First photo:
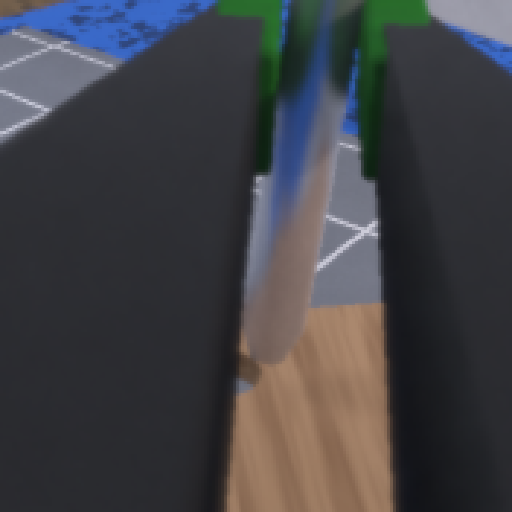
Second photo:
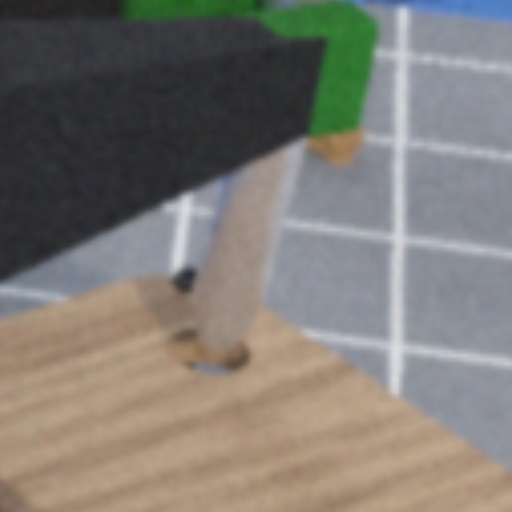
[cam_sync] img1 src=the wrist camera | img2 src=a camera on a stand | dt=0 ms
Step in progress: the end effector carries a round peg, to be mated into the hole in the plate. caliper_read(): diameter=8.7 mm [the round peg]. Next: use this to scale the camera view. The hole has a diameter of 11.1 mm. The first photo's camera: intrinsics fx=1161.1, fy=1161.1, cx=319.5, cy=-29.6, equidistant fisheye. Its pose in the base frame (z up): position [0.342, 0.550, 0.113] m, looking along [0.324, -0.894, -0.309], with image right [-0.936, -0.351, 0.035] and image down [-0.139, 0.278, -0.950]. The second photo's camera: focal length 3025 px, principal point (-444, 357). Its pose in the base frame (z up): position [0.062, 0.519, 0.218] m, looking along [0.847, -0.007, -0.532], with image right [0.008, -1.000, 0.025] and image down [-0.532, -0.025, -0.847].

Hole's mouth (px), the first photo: (221, 372)
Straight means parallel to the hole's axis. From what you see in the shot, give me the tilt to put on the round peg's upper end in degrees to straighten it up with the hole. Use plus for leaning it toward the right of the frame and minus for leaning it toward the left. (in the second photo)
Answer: -4°
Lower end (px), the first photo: (267, 352)
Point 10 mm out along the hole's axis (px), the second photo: (218, 284)
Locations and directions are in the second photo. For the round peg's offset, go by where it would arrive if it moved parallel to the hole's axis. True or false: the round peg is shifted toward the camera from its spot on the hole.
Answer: True
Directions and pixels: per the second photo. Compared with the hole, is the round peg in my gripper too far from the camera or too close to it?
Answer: It's too close to the camera.
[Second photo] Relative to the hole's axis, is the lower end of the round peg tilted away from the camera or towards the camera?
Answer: Away
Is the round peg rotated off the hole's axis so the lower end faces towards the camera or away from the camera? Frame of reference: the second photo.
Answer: Away
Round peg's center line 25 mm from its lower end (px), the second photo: (258, 176)
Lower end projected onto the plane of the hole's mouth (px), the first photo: (267, 389)
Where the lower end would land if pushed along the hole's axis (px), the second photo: (210, 380)
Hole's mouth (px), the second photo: (208, 350)
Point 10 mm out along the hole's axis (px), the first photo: (221, 314)
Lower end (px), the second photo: (217, 338)
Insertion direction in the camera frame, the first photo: [-0.03, 0.95, 0.31]
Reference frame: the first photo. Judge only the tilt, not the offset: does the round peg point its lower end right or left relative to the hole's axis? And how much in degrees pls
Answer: Left, 7 degrees
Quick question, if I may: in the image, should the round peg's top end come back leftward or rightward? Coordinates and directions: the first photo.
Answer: It should come back 7° leftward.
